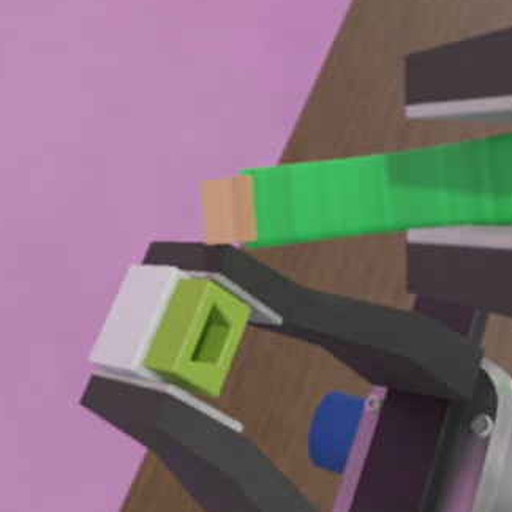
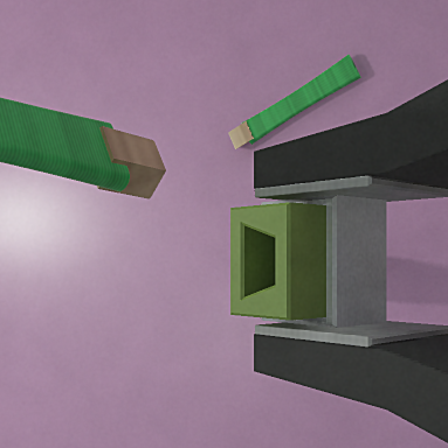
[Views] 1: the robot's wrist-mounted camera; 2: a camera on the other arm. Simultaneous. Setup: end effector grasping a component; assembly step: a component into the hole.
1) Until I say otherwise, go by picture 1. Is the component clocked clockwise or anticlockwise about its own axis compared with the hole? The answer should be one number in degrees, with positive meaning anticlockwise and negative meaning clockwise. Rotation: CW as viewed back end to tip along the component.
32

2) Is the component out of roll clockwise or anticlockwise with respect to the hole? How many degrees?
anticlockwise, 32°

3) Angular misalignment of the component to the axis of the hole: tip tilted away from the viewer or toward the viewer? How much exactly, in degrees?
toward, 4°

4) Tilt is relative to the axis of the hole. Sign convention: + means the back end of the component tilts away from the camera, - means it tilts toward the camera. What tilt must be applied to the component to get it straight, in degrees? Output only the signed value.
-4

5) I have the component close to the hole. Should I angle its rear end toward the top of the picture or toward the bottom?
Bottom

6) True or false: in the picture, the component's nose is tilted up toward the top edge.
False

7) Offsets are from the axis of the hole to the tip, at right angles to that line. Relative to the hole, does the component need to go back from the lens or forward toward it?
Back from the lens, 8.4 mm.
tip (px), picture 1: (213, 212)
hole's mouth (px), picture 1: (214, 339)
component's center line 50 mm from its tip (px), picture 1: (495, 181)
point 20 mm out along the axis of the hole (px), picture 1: (297, 351)
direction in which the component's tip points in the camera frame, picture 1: [-0.70, 0.09, 0.71]
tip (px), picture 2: (151, 165)
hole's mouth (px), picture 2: (257, 261)
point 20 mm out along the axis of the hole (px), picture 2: (158, 261)
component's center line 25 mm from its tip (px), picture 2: (21, 134)
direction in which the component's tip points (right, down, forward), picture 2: [0.79, 0.09, 0.61]
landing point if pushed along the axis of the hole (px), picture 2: (183, 169)
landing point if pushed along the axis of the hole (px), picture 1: (185, 213)

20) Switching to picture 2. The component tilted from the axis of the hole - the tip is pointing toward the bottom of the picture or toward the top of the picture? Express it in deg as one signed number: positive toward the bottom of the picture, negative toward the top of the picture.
5

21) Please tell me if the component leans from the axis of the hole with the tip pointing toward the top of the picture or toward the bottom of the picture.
down
